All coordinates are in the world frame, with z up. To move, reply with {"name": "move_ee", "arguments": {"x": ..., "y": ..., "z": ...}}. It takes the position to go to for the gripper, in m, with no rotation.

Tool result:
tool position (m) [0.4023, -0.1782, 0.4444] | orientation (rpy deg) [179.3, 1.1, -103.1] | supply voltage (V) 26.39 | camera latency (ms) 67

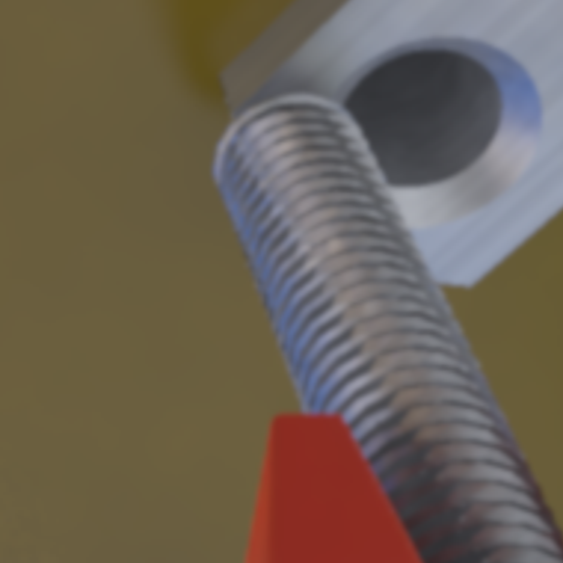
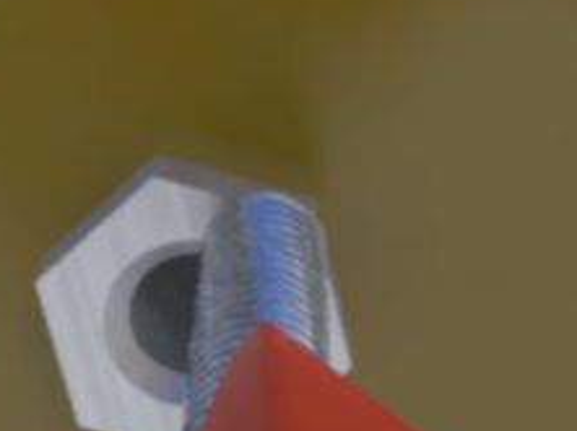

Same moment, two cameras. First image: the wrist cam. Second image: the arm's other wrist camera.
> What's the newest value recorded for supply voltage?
26.39 V
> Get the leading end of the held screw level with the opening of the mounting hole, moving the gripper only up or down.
{"name": "move_ee", "arguments": {"x": 0.4023, "y": -0.1782, "z": 0.4426}}
